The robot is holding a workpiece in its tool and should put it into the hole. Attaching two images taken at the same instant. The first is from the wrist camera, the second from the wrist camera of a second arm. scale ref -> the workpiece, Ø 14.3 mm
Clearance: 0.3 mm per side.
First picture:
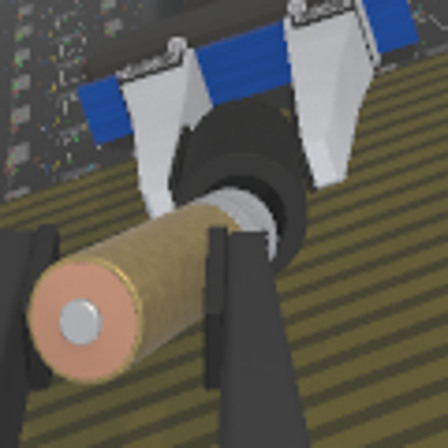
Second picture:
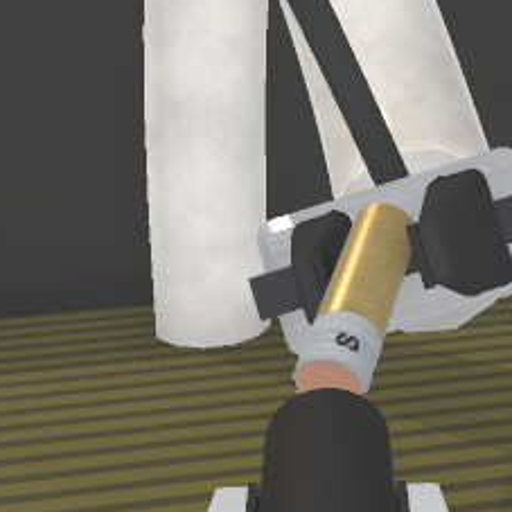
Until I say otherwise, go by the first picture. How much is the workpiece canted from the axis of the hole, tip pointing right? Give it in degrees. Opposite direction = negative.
19
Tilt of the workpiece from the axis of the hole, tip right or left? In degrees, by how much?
19 degrees right
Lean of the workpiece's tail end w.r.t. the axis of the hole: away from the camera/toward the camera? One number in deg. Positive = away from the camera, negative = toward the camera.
-7
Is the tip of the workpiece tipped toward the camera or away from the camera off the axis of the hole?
Away
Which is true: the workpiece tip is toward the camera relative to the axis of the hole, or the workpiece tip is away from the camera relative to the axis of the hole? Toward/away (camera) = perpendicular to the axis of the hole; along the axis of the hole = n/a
Toward
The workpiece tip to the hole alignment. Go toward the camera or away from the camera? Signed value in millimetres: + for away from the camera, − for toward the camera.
2.0
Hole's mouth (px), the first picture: (240, 219)
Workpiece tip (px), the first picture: (233, 235)
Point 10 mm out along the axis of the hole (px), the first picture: (239, 240)
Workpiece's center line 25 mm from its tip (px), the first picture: (169, 271)
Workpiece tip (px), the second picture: (328, 387)
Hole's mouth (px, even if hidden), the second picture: (327, 440)
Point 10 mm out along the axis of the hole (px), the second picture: (327, 408)
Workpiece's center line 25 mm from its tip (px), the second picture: (359, 300)
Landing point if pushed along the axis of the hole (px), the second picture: (329, 430)
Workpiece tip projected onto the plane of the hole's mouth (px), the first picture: (234, 207)
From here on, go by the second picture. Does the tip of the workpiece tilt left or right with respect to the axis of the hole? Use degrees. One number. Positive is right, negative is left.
-15
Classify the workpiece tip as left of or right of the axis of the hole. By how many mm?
0.3 mm right
